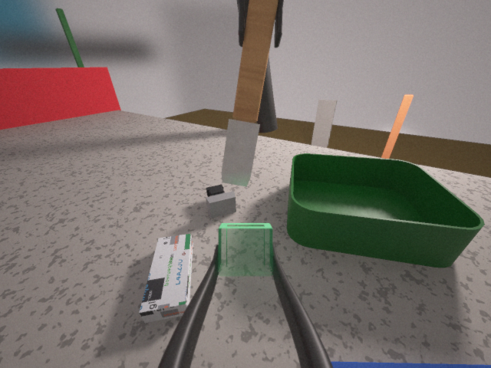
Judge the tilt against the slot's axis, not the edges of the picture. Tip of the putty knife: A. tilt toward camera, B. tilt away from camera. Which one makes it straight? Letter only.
A

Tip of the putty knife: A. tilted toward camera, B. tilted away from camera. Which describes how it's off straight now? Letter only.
B

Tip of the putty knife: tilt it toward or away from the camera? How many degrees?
Toward, 14°

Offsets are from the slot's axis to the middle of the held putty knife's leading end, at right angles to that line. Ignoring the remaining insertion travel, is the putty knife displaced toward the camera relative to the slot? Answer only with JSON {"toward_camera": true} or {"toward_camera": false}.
{"toward_camera": false}

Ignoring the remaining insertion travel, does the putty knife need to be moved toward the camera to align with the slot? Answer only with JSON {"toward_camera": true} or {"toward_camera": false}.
{"toward_camera": true}

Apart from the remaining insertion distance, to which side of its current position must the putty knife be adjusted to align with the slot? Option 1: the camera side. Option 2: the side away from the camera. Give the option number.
1

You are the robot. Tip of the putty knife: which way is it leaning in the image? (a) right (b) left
b

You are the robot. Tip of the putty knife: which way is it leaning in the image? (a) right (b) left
b

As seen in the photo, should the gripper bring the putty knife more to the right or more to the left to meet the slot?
It should bring it more to the right.
